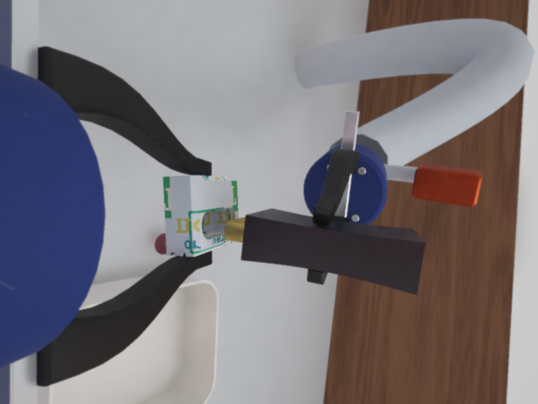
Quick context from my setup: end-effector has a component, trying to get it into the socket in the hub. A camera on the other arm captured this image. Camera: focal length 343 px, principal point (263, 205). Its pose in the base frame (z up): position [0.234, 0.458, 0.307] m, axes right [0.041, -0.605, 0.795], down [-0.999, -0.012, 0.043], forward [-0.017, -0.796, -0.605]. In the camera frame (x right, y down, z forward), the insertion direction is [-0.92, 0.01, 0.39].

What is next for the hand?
Tilt the component's back end 8° up in the image and 6° towards the camera, pivoting on its leading end. Move the component 2.2 mm up in the image and 9.1 mm towards the camera. Then slide it straight in.

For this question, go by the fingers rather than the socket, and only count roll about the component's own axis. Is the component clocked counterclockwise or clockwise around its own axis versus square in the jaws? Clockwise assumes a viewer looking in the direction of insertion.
clockwise

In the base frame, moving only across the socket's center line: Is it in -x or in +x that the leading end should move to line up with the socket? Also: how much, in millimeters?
2.7 mm +x

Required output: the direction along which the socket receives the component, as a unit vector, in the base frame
[-0.05, 0.25, -0.97]

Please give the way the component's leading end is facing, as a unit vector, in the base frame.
[0.09, 0.34, -0.94]

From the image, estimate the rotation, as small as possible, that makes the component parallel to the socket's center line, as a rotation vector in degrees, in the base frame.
[-6, 8, 2]

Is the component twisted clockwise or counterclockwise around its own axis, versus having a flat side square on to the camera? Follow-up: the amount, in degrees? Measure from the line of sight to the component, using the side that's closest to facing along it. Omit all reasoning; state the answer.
11° counterclockwise

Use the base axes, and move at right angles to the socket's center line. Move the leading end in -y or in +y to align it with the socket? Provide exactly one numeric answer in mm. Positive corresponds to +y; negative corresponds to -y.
8.7
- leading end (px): (235, 227)
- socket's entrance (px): (220, 222)
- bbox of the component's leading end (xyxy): [224, 217, 245, 238]
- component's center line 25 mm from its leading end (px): (285, 235)
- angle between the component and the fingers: 90°
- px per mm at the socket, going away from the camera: 1.1
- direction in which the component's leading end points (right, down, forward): [-0.95, -0.14, 0.29]
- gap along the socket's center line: 3.2 mm
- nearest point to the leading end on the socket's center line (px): (226, 222)
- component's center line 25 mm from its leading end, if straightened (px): (284, 228)
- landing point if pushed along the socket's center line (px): (229, 227)
